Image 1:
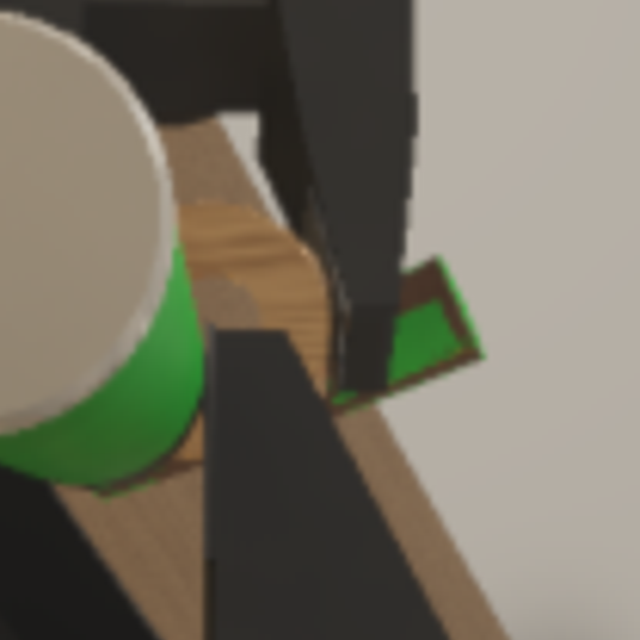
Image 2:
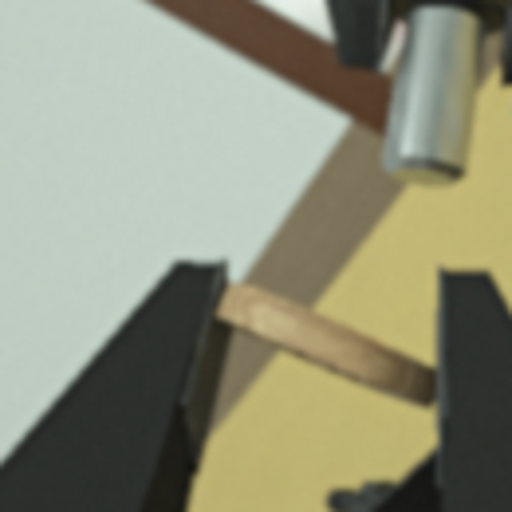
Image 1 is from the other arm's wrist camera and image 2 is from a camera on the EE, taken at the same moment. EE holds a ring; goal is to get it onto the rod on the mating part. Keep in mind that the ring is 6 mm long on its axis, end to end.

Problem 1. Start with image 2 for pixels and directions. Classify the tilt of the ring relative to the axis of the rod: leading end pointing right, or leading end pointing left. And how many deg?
right, 14°

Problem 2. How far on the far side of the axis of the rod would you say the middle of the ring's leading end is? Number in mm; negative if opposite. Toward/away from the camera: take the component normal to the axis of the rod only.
-12.9

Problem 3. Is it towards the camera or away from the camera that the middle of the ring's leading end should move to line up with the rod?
away
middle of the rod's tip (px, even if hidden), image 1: [119, 405]
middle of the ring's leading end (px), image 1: [202, 329]
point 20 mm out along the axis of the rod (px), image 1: [131, 419]
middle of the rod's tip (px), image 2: [423, 178]
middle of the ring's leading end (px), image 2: [336, 331]
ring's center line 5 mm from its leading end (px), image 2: [323, 360]
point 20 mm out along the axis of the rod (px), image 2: [405, 289]
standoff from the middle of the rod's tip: 30.1 mm
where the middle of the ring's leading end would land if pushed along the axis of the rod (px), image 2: [368, 149]
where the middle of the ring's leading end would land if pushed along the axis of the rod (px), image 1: [195, 294]
